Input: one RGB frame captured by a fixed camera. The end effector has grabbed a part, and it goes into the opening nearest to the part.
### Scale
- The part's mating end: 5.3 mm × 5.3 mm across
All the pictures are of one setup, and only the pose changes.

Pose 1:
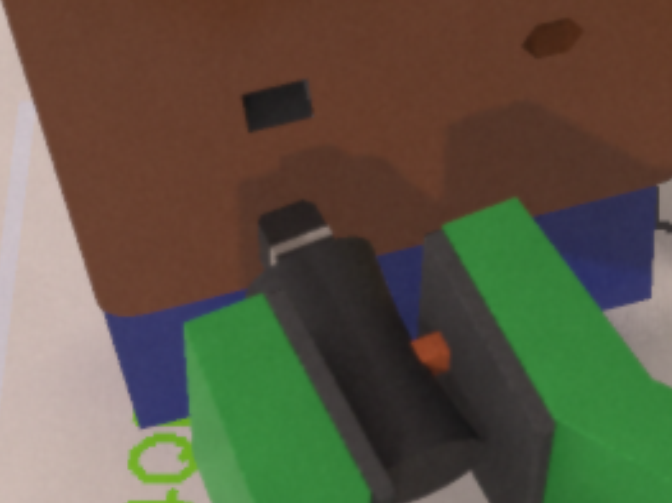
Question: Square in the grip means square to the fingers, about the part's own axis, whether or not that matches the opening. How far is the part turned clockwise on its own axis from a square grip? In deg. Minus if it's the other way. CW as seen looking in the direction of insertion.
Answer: 0

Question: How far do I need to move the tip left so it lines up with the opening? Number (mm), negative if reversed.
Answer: -3
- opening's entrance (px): (277,106)
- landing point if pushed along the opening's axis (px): (249,112)

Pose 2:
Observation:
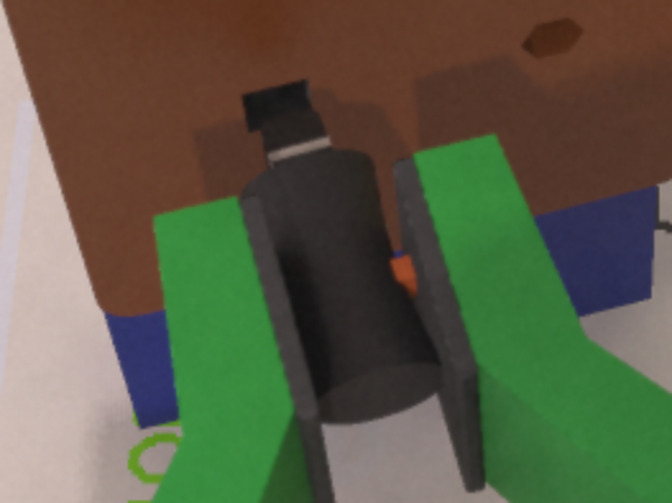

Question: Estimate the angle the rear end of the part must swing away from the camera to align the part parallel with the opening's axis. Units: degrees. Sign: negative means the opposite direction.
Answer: 1

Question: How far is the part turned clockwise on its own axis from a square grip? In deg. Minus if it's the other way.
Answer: 0

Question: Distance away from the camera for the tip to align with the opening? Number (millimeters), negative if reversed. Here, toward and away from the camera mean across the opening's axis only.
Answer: 3
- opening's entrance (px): (277,106)
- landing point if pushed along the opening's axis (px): (276,85)
